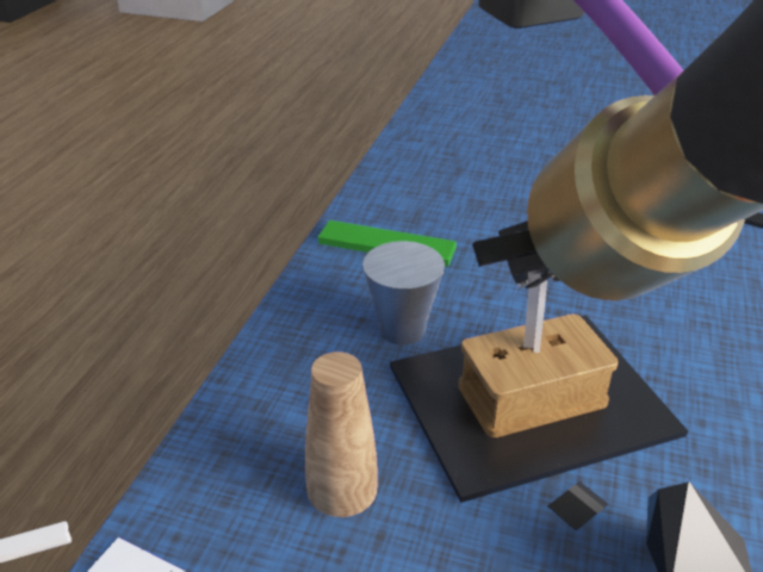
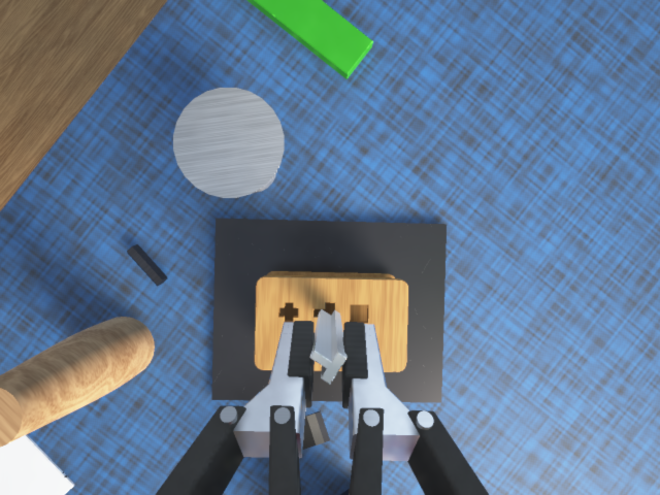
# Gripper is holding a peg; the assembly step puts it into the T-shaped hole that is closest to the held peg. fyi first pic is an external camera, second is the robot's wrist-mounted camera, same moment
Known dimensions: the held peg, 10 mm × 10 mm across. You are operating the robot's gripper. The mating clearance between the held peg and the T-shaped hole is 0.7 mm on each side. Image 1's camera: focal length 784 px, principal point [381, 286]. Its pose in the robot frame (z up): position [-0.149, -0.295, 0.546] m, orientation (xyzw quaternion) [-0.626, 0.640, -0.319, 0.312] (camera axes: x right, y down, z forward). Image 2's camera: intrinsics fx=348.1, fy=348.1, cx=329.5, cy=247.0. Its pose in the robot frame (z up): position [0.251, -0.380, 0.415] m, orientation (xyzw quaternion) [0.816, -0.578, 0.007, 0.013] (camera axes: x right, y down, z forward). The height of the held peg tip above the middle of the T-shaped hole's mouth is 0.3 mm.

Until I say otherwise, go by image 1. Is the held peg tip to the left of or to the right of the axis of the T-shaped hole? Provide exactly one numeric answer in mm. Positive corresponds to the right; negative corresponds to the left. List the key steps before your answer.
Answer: Tip at [531, 346], T-shaped hole at [527, 346]
Gap along the axis ≈ 0.3 mm
Pushed straight in, it lands at [531, 347]
Its miss has a component of 4.1 px to the right
Scale that way ≈ 1.64 px/mm
Offset = 4.1 / 1.64 = 2.5 mm
=> +2.5
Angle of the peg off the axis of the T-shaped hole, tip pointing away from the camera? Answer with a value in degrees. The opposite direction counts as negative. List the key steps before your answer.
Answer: If it were straight, the peg would be seen about 49° from end-on
It's seen about 50° from end-on
Its back end leans 50 - 49 = 1° further from the camera, so its tip points nearer to the camera
=> -1
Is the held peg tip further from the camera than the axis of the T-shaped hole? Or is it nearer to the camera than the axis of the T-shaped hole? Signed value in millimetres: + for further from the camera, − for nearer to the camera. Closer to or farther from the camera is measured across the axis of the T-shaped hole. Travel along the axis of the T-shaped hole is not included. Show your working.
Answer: Tip at [531, 346], T-shaped hole at [527, 346]
Gap along the axis ≈ 0.3 mm
Pushed straight in, it lands at [531, 347]
Its miss has a component of 0.1 px nearer to the camera
Scale that way ≈ 1.05 px/mm
Offset = 0.1 / 1.05 = 0.1 mm
=> -0.1
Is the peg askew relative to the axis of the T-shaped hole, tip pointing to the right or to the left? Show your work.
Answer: Tip at [531, 346]
30 mm back along its center line: [535, 308]
If it were straight, that would be at [537, 309]
The difference has a component of 2.0 px to the left
At about 1.71 px/mm, that's 2.0 / 1.71 = 1.2 mm
Its back end leans asin(1.2 / 30) = 2° that way, so its tip points to the right
=> right
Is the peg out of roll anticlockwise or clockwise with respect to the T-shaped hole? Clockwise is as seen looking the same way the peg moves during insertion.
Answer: clockwise
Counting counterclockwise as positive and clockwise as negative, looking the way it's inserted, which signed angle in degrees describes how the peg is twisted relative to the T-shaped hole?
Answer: -31°
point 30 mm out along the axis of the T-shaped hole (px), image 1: [533, 308]
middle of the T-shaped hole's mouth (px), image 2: [324, 313]
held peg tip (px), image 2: [327, 316]
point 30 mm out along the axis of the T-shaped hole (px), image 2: [324, 326]
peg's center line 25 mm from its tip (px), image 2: [327, 325]
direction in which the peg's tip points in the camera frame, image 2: [0.00, 0.01, 1.00]
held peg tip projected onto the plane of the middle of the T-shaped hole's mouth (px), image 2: [327, 316]
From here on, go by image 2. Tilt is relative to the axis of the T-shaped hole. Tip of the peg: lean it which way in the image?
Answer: Left
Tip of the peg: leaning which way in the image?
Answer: Right
